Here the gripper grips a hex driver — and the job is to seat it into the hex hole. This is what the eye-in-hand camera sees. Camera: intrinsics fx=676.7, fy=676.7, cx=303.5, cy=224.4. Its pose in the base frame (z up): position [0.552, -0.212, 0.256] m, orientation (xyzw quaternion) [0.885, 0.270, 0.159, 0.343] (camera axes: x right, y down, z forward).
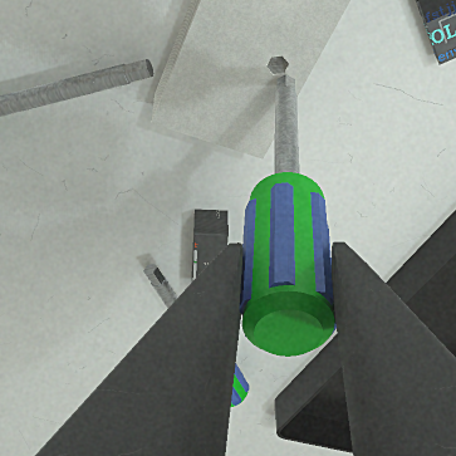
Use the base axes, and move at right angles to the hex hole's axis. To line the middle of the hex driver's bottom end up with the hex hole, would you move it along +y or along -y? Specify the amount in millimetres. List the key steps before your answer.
Move right ≈ -2.2 mm, along [0.75, 0.67, 0.00]
Move to the far side ≈ -4.5 mm, along [0.67, -0.75, 0.00]
y: -2.2 × 0.67 + -4.5 × -0.75 = 1.9 mm
Answer: 1.9 mm +y
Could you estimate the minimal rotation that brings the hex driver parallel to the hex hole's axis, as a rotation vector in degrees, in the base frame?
[2, 6, 0]
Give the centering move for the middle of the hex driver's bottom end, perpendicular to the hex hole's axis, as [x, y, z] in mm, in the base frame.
[-4.6, 1.9, 0.0]
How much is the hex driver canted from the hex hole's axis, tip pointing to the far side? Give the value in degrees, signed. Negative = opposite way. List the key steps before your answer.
Tip at (285, 83)
50 mm back along its center line: (286, 152)
If it were straight, that would be at (297, 163)
The difference has a component of 11.8 px to the near side
At about 2.34 px/mm, that's 11.8 / 2.34 = 5.0 mm
Its rear end leans asin(5.0 / 50) = 6° that way, so its tip points to the far side
Answer: 6
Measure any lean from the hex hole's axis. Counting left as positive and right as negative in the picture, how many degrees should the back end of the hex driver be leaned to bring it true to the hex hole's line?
-4°
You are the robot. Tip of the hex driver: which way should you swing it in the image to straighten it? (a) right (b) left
b
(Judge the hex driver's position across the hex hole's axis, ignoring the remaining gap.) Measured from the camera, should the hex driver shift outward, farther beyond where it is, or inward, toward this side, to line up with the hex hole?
Inward
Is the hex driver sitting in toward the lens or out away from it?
out
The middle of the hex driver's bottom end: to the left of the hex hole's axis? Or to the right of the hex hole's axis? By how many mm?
2.2 mm right
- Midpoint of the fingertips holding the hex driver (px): (287, 267)
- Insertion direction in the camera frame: [-0.10, -0.69, 0.71]
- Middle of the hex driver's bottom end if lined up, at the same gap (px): (278, 74)
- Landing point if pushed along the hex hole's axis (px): (284, 74)
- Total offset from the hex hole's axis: 5.0 mm
